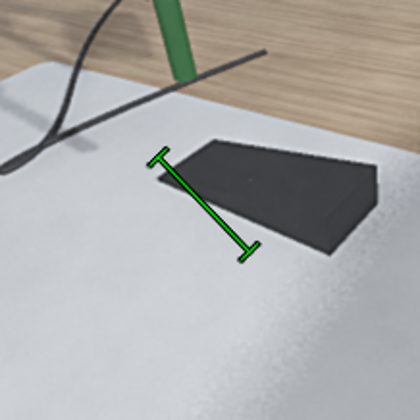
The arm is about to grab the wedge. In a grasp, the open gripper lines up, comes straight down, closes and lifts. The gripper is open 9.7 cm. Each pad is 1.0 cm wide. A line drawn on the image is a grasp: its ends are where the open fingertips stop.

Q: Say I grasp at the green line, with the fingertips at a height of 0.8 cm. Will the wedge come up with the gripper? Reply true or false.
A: false
